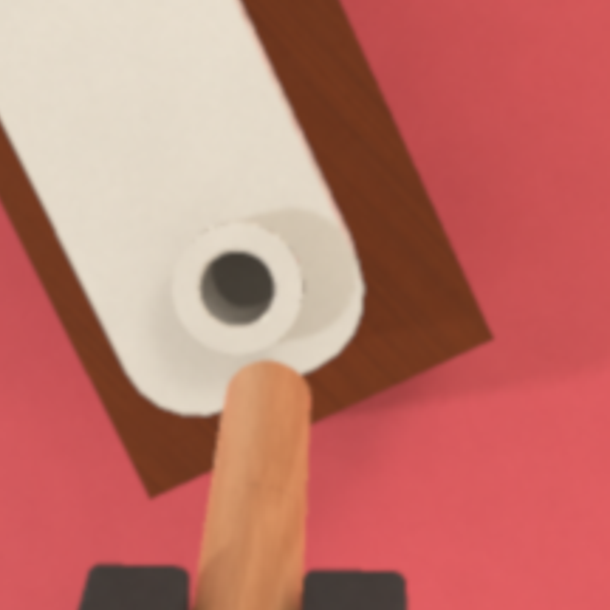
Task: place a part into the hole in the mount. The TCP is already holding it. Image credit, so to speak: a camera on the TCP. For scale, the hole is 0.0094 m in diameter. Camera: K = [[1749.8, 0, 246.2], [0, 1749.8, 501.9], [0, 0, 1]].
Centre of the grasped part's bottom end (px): (267, 400)
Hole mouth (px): (237, 289)
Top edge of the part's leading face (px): (267, 360)
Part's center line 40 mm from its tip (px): (249, 590)
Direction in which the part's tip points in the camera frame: [0.05, -0.44, 0.90]
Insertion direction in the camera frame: [0.04, -0.21, 0.98]

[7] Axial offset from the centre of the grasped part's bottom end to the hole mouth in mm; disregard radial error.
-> Can't tell exactly from nearly end-on: probably 31 to 54 mm. A look from the side would settle it.
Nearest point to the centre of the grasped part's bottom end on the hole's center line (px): (217, 325)
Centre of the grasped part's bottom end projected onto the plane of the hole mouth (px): (278, 350)

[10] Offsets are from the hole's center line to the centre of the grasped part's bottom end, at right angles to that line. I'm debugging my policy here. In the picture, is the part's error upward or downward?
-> Downward

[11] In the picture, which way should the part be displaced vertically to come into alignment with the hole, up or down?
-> Up

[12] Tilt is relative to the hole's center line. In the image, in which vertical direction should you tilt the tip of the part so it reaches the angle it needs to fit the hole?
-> Down

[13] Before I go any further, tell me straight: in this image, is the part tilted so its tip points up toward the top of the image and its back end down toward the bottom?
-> Yes
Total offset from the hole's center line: 9 mm
